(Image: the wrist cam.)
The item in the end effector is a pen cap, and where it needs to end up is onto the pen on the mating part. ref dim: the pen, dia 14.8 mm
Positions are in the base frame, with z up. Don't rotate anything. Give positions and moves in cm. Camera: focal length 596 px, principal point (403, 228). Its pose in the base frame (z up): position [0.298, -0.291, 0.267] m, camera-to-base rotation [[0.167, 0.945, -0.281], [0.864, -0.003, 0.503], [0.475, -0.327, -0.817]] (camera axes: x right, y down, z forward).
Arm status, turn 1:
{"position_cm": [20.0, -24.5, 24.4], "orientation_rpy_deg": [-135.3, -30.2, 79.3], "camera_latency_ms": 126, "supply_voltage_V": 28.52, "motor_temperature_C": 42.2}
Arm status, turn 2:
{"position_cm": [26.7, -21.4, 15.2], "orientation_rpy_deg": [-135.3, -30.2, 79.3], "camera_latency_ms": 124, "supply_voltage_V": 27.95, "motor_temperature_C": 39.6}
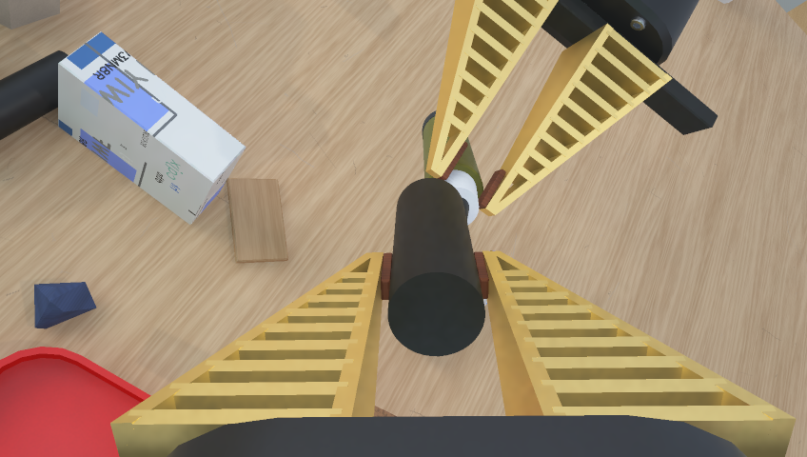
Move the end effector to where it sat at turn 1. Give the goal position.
[20.0, -24.5, 24.4]
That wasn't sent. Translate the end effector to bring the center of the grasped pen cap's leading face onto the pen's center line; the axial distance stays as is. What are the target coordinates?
[27.2, -20.6, 15.4]
